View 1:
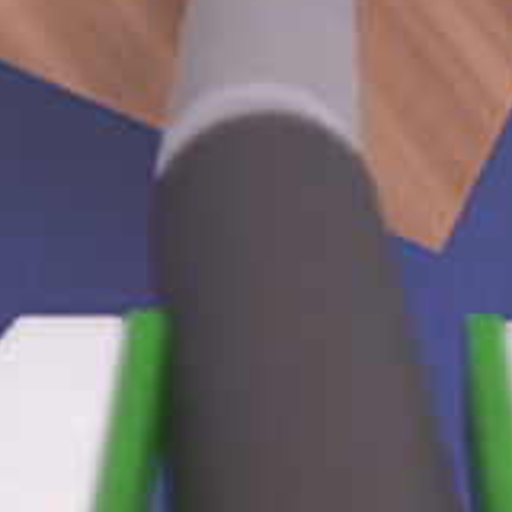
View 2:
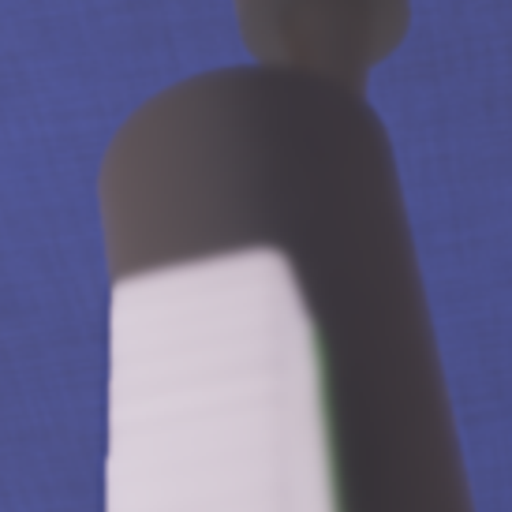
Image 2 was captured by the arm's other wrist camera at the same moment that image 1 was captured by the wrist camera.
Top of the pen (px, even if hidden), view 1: [252, 265]
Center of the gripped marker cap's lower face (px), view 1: [263, 216]
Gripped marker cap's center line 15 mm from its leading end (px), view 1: [285, 350]
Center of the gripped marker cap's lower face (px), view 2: [245, 172]
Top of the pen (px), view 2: [335, 107]
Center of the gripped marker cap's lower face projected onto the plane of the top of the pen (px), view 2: [240, 117]
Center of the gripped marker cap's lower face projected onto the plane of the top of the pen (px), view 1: [264, 195]
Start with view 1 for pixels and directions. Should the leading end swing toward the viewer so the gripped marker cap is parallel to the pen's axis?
No
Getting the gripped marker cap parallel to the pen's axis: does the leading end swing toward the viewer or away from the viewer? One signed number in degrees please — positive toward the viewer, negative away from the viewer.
-4
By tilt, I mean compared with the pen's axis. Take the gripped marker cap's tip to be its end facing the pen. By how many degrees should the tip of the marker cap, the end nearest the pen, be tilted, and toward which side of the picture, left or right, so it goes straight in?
6° to the right
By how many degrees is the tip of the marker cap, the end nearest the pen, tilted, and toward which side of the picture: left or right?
6° to the left
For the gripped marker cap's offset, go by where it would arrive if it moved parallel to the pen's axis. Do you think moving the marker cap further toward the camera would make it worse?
Yes
